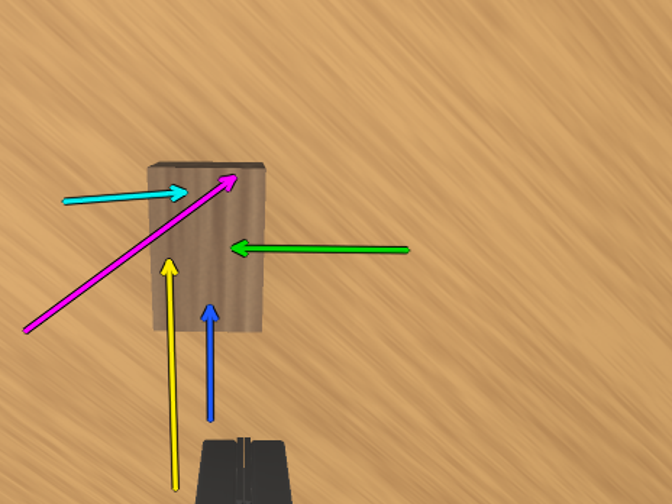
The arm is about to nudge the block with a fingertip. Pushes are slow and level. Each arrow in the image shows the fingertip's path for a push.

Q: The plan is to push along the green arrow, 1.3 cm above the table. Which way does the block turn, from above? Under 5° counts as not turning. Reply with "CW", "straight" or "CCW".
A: straight
